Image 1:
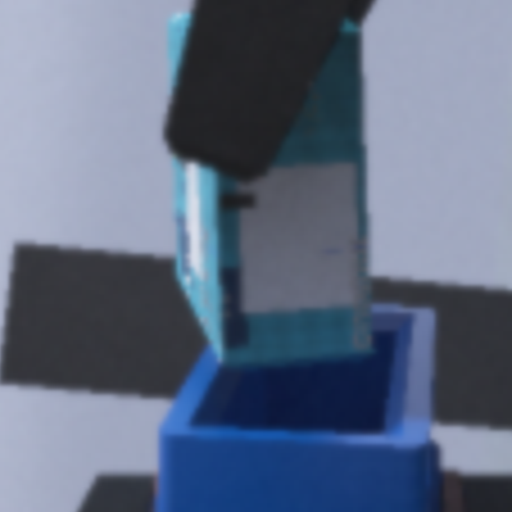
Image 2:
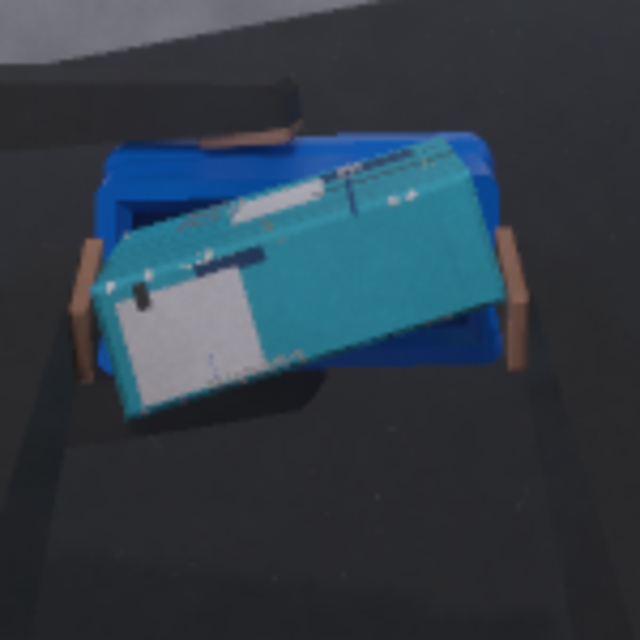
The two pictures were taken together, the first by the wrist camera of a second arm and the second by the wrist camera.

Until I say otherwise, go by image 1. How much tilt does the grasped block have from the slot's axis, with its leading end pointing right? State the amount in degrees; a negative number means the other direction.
+3.2
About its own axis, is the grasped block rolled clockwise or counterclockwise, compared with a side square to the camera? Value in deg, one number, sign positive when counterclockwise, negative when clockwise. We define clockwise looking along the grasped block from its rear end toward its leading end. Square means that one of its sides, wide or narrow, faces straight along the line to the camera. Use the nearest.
+8.2
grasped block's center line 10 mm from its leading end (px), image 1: (260, 228)
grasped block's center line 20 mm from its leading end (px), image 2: (300, 270)
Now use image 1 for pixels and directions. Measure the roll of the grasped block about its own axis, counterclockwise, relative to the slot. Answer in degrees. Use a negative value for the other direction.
+15.6
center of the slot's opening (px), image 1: (316, 361)
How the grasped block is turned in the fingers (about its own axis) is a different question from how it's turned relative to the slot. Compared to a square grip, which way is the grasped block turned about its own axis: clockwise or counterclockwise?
counterclockwise
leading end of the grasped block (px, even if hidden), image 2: (300, 238)
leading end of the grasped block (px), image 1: (264, 316)
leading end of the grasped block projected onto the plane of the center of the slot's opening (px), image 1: (263, 358)
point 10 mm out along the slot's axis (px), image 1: (317, 273)
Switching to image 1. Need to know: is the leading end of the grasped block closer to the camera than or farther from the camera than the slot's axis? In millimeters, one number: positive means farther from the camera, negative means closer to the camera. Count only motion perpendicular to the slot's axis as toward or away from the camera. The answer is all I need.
+0.9
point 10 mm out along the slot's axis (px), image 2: (298, 294)
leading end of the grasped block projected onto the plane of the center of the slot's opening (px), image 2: (300, 229)
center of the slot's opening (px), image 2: (299, 273)
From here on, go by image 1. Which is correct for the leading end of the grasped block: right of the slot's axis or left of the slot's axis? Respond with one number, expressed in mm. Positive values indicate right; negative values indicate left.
-5.9
